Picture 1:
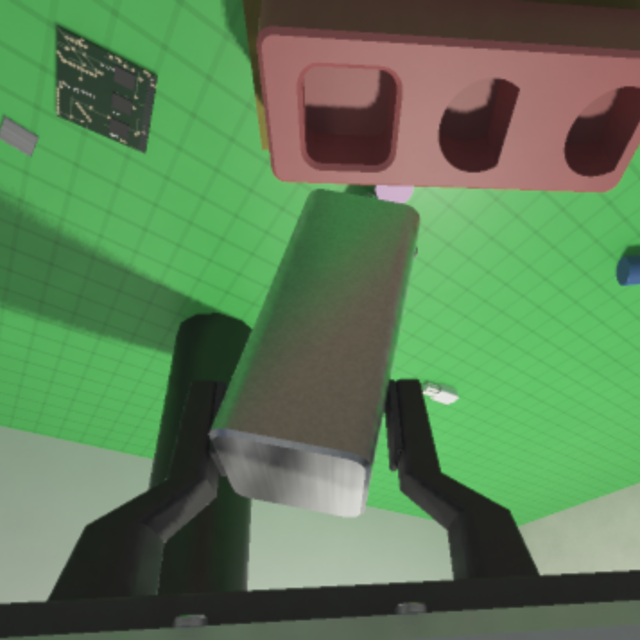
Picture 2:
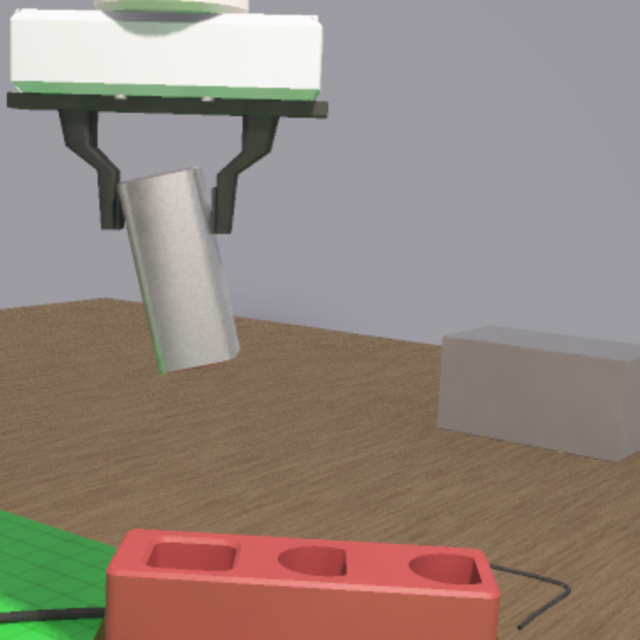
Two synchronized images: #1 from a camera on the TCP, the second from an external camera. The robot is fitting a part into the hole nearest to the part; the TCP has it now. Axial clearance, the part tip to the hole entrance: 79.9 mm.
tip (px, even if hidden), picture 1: (361, 244)
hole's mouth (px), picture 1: (349, 122)
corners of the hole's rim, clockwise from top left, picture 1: (301, 67), (399, 73), (389, 168), (306, 165)
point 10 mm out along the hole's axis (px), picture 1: (350, 137)
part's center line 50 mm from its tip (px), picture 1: (323, 376)
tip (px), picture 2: (200, 362)
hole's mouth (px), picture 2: (192, 553)
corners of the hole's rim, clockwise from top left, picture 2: (156, 536), (237, 541), (230, 570), (143, 565)
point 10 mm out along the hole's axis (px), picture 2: (192, 530)
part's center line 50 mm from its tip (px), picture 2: (174, 243)
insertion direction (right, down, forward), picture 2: [-0.03, 0.98, 0.18]
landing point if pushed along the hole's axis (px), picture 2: (195, 547)
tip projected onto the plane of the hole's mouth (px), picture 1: (351, 101)
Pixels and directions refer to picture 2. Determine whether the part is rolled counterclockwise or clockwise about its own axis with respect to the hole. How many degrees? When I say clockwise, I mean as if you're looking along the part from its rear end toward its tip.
0 deg
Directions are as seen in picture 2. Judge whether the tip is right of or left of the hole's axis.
right
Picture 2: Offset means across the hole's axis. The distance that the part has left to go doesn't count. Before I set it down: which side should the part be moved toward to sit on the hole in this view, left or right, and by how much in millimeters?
Left, 1.2 millimeters
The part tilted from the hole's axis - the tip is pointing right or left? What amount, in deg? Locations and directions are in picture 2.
right, 14 deg
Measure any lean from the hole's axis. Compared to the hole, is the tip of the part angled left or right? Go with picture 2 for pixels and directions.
Right.
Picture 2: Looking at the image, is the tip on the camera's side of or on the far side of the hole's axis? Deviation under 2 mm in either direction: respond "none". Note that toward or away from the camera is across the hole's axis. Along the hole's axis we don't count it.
far side
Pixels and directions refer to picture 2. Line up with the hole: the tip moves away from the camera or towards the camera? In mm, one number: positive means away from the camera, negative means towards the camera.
-7.4
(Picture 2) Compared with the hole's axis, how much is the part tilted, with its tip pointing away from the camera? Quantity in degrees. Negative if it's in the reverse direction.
-2
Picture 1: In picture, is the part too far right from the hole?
Yes
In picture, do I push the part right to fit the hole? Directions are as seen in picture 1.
No
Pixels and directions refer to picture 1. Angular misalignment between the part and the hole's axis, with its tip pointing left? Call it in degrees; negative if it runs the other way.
-14
